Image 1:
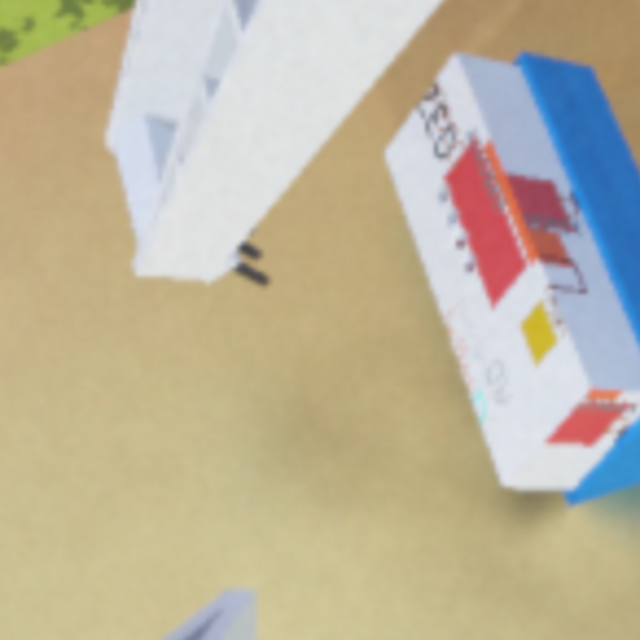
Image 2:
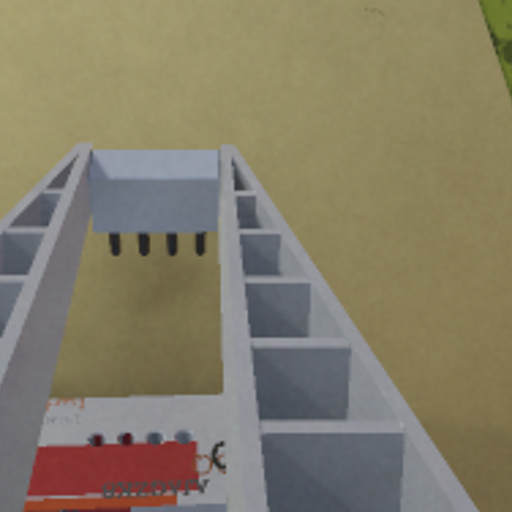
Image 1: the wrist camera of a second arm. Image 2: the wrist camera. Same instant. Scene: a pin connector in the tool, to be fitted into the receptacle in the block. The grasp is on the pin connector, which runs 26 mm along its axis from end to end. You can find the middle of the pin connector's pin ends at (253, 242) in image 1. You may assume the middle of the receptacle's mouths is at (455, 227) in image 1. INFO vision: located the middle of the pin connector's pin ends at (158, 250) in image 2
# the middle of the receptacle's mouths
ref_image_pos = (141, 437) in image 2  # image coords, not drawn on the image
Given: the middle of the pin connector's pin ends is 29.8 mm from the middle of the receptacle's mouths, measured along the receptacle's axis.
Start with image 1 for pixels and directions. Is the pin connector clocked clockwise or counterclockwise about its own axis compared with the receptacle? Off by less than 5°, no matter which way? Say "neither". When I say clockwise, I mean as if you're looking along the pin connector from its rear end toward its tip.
neither
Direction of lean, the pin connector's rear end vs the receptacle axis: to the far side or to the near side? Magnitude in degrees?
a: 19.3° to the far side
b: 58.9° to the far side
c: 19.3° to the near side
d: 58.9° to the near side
c
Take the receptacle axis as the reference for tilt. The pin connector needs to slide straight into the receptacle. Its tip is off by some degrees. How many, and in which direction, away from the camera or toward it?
19.3 degrees, away from the camera.
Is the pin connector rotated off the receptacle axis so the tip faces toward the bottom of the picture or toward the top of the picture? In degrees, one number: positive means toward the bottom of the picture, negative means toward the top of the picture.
16.1
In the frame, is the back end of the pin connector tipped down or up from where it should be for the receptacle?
up
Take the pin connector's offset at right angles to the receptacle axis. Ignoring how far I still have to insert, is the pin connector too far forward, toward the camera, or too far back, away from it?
It's too far back.
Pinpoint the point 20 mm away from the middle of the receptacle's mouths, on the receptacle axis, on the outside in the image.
(348, 211)
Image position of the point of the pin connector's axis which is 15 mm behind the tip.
(190, 206)
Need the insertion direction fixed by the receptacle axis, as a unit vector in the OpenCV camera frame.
[0.74, 0.12, 0.66]
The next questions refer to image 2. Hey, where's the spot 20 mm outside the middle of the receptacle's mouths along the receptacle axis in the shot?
(141, 342)
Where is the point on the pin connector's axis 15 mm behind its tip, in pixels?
(156, 202)
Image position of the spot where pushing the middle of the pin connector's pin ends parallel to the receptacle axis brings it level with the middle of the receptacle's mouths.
(157, 388)
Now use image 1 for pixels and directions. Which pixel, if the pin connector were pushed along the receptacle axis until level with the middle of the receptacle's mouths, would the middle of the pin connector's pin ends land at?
(415, 263)
